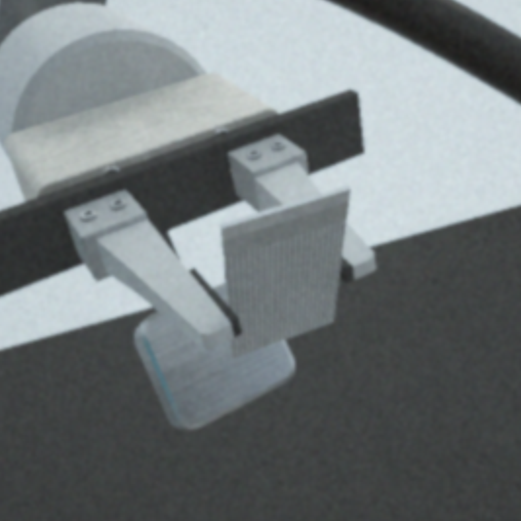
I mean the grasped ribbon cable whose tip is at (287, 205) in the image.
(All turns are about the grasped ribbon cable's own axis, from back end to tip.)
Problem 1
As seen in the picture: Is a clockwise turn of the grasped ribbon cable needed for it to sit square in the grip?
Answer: No

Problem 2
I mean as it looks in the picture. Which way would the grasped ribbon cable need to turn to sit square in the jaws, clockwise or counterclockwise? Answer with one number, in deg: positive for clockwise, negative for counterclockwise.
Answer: -8

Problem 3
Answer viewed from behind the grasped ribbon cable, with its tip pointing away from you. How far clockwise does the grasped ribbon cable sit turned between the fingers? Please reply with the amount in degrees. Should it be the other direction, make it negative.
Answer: -8
